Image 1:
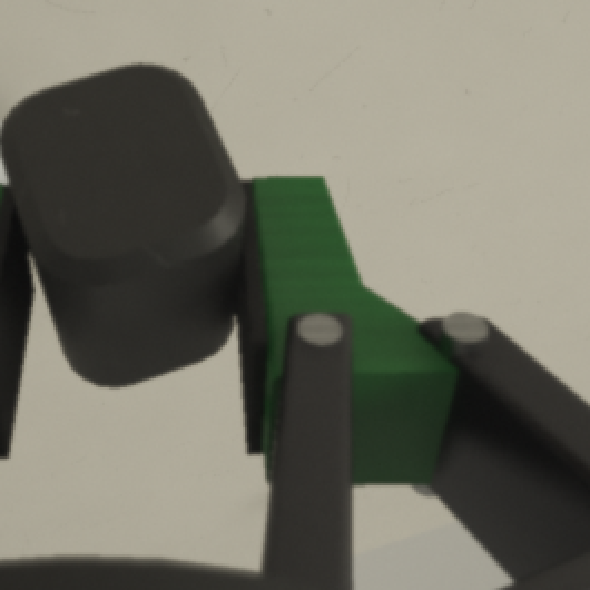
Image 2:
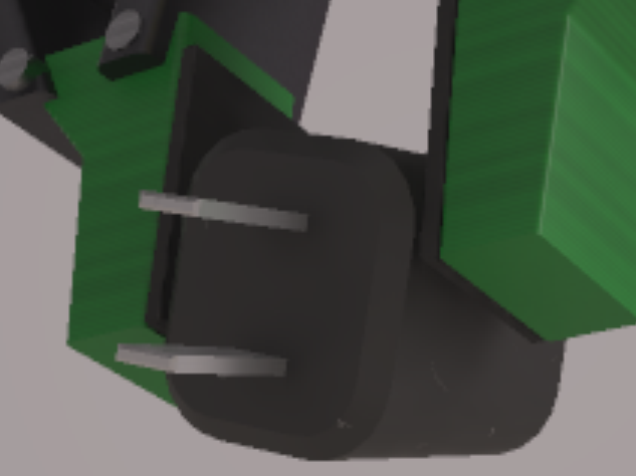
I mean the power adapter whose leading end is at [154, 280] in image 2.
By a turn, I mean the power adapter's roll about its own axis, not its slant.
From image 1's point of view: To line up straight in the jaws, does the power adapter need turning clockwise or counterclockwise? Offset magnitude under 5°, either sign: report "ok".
Clockwise
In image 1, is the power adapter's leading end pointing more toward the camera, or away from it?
Away
